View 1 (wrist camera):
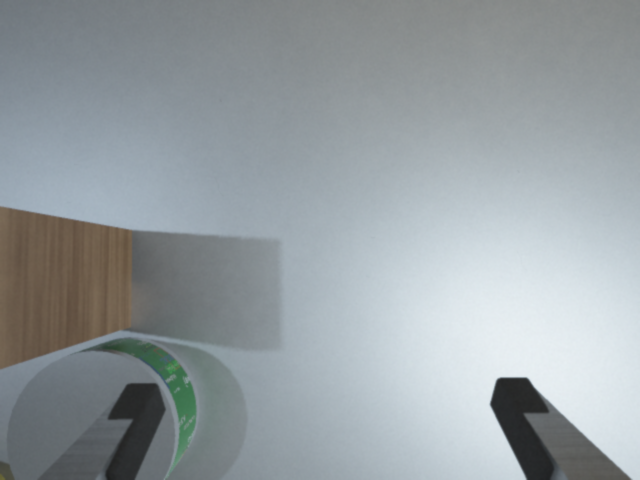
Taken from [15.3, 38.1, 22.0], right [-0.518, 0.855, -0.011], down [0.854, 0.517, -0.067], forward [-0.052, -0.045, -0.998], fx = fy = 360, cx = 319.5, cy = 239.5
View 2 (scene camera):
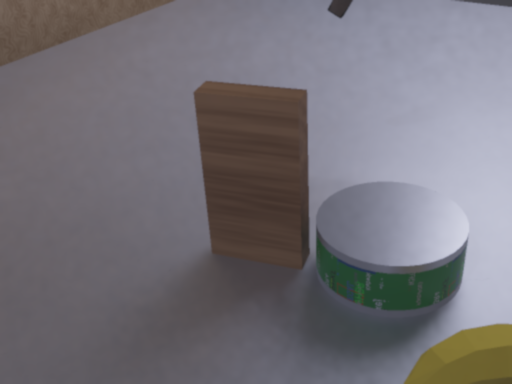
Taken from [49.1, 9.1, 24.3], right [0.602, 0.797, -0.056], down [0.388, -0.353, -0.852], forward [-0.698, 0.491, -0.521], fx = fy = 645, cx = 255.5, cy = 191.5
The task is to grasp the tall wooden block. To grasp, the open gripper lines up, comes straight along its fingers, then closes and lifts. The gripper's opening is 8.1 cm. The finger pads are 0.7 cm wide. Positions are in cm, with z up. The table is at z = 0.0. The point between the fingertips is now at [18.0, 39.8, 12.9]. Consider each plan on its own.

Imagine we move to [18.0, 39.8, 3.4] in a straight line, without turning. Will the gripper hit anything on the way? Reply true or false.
false

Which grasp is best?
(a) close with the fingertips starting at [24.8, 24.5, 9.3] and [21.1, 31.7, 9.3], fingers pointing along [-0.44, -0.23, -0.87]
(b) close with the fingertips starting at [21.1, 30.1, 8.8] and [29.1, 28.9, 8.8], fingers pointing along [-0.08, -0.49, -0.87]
(a)

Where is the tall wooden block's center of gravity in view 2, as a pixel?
[255, 178]

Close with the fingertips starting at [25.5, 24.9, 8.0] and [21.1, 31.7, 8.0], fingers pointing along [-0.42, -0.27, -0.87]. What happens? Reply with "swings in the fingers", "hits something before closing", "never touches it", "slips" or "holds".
holds

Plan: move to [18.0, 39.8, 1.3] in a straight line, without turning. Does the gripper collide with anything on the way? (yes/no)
no

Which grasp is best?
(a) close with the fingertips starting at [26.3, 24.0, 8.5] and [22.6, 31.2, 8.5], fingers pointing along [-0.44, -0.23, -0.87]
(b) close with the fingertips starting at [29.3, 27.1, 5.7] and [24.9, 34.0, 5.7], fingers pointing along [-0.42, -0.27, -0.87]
(a)
